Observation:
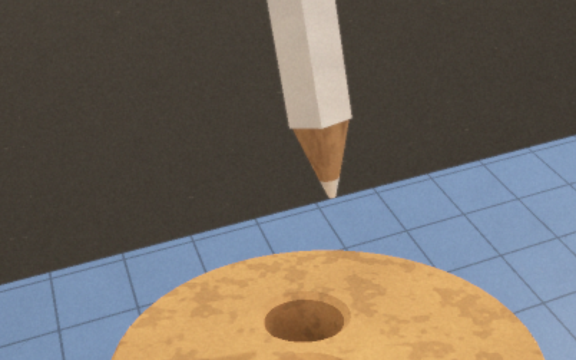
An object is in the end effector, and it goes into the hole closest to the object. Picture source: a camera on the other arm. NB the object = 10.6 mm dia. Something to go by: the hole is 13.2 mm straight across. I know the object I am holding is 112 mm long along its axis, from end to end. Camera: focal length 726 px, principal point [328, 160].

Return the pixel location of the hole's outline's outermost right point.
[344, 314]
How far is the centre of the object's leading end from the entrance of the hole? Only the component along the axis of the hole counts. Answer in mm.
20.8 mm
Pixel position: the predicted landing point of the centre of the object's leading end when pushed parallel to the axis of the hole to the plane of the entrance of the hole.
[331, 312]
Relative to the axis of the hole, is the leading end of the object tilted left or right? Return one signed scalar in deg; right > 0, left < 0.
9
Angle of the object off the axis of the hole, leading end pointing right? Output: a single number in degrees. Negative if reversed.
9
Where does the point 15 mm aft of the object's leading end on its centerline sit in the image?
[317, 105]
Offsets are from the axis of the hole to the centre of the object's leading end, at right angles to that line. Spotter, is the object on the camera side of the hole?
No
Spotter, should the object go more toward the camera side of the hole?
Yes
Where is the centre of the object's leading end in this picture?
[332, 196]
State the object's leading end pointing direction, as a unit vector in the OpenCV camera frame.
[0.15, 0.92, 0.35]
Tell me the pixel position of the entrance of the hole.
[304, 315]
